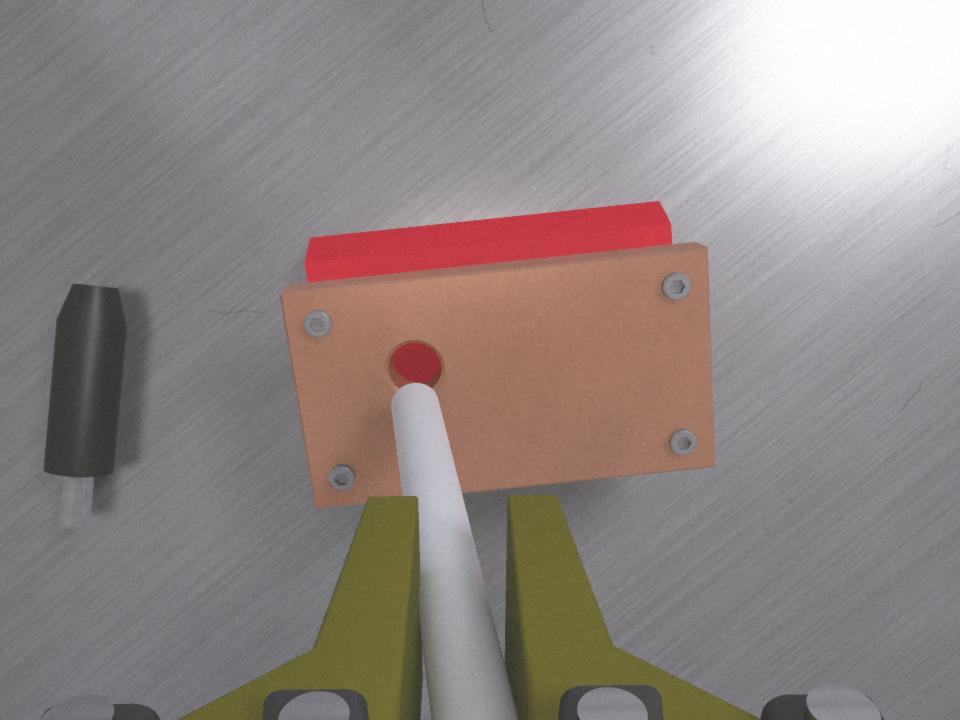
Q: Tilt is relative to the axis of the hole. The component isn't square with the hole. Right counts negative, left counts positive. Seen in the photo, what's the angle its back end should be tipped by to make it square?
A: 9°
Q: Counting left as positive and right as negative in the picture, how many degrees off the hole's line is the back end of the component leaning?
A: -9°
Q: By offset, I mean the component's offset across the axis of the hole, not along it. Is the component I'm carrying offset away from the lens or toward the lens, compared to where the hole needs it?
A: It's offset away from the lens.
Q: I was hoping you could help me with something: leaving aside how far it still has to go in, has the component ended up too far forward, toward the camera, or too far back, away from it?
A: back
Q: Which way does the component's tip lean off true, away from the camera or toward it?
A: Toward
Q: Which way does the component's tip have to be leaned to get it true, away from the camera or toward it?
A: Away
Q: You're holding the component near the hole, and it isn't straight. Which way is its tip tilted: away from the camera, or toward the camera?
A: toward
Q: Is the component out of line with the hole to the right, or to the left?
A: right
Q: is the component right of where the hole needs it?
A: yes
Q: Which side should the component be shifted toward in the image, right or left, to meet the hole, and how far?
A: Left, 1.0 mm
